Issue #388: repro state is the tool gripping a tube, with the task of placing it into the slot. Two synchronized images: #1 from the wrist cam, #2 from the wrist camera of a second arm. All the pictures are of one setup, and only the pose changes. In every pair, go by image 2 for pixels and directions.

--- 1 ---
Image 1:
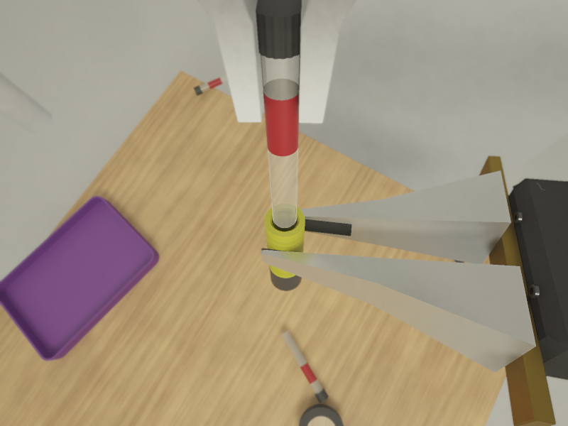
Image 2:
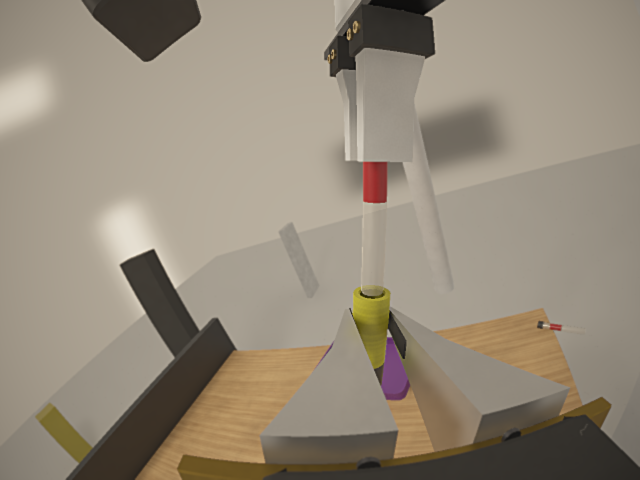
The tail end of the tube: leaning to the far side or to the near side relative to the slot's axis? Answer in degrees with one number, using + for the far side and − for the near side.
0
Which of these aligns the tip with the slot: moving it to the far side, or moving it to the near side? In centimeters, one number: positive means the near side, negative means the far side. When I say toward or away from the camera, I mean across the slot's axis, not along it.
0.0
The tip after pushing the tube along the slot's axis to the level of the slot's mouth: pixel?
[372, 292]
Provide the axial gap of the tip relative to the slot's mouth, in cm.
0.0 cm

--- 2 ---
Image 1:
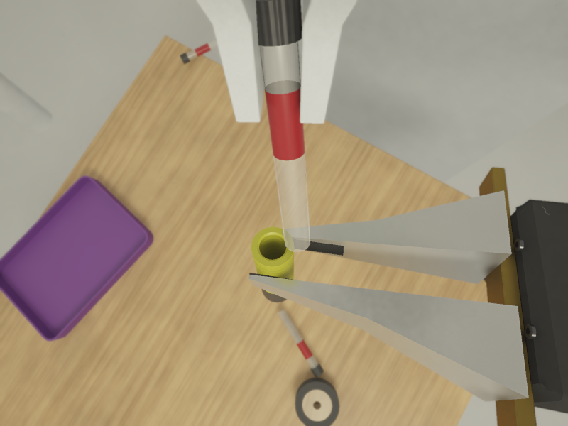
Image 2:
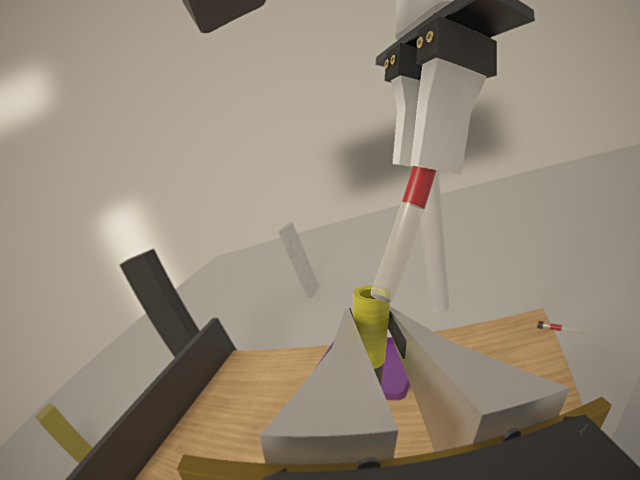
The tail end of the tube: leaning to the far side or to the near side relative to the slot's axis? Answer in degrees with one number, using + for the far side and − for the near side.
13
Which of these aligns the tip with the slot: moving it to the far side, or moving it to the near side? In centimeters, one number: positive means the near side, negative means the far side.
-1.0
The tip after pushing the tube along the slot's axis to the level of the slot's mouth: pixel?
[380, 302]
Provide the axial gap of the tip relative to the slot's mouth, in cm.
0.2 cm

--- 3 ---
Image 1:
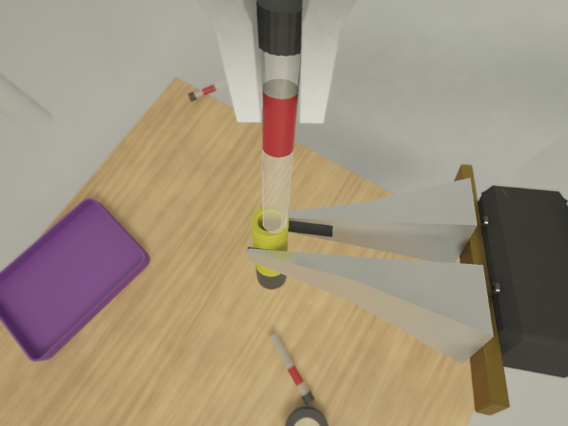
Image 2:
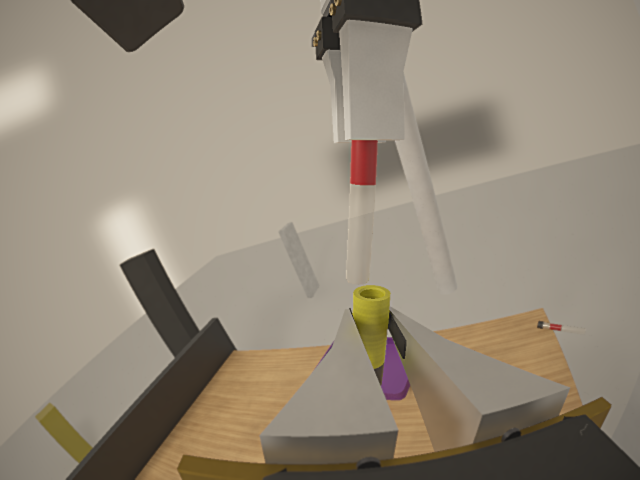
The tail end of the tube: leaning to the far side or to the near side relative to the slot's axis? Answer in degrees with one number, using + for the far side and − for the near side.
-1
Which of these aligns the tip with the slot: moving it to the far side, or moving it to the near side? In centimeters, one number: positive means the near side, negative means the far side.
-0.6
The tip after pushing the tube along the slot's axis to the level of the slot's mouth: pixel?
[356, 297]
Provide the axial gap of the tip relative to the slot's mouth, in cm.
0.9 cm

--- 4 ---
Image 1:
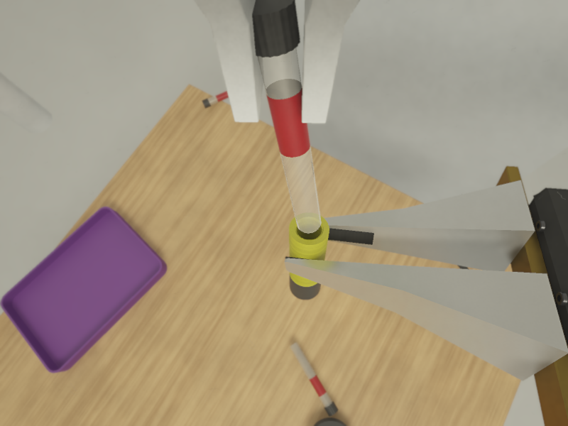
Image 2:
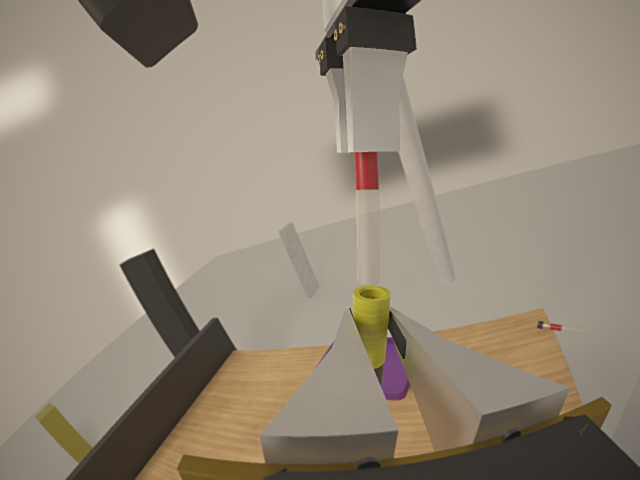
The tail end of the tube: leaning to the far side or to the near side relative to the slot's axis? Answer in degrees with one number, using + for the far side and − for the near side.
9
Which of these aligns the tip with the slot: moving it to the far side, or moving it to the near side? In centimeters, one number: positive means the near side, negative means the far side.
0.0
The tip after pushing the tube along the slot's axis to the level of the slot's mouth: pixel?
[368, 292]
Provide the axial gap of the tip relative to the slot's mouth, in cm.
0.5 cm

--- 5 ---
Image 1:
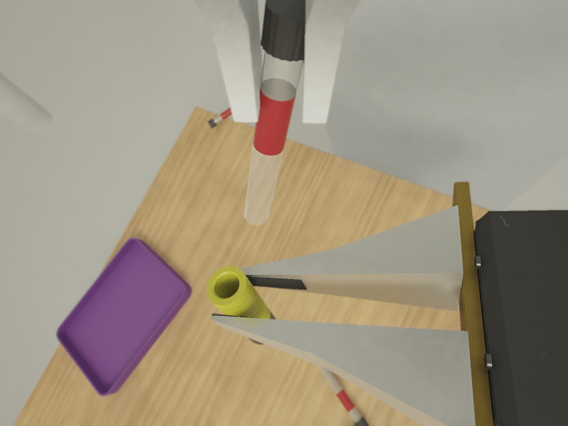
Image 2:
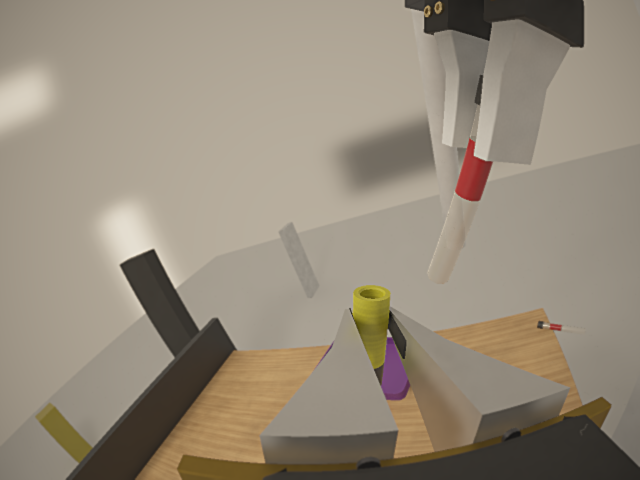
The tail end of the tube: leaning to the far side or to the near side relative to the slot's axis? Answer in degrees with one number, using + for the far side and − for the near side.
-20
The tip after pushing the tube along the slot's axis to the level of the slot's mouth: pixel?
[435, 297]
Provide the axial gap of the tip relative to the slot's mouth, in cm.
1.1 cm

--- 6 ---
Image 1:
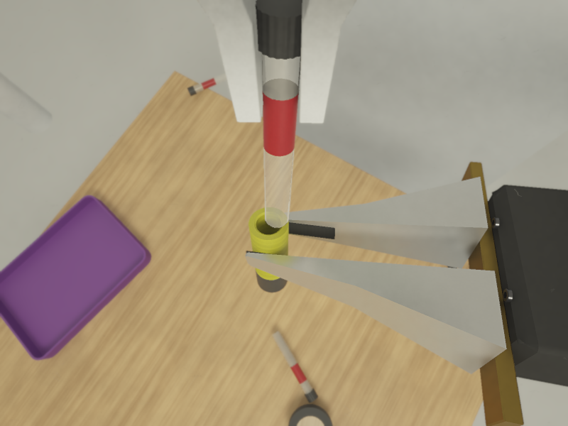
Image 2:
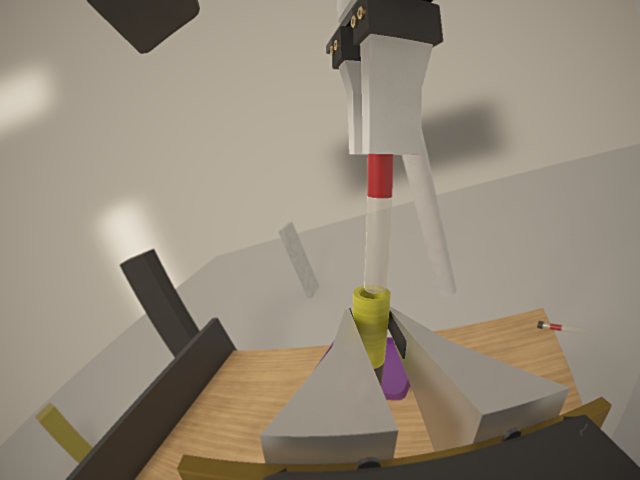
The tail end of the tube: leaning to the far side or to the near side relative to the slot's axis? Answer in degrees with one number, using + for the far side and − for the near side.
-2
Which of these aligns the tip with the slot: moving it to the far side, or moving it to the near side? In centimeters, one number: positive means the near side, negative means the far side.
-0.4
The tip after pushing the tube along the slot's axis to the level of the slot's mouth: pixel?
[374, 296]
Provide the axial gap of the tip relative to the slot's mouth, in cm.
0.4 cm
